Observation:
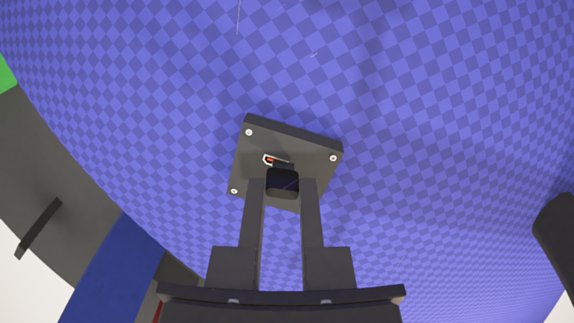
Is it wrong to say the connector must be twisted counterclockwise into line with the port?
Yes
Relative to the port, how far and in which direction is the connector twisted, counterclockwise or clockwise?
It's twisted 6° counterclockwise.
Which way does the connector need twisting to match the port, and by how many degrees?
Clockwise, 6°
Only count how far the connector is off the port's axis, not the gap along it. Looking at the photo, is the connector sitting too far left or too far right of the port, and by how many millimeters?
Too far right, 5.1 mm
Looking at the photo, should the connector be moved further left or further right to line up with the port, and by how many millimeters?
Further left, 5.1 mm
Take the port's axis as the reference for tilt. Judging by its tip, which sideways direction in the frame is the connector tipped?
Left
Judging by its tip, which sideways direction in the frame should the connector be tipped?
Right
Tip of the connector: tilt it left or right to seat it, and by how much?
Right by 5°
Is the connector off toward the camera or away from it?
toward
